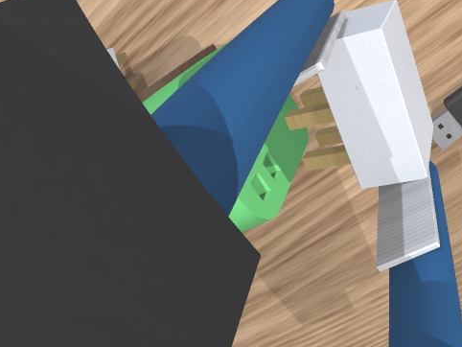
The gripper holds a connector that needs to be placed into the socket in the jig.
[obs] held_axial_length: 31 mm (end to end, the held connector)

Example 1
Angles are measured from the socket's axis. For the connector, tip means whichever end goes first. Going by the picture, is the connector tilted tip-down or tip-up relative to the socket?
tip-up
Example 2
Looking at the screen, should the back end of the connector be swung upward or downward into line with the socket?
upward
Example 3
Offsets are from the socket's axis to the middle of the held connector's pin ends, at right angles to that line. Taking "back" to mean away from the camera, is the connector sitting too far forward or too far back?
too far forward
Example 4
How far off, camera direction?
2.2 mm too close to the camera.
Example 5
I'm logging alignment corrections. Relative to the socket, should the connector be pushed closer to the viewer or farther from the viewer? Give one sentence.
It should be pushed farther from the viewer.
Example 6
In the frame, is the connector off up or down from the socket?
up
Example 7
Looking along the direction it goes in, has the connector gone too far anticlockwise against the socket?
Yes
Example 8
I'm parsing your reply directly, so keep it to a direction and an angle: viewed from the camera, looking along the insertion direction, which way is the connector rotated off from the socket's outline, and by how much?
counterclockwise 3°
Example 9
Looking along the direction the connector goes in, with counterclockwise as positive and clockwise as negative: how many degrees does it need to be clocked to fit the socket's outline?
-3°
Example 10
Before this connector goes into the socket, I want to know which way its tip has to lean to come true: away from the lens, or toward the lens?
Toward the lens
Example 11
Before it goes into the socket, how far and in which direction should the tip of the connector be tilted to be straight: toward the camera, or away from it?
5° toward the camera
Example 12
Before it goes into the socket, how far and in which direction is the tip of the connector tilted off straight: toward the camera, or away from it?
5° away from the camera
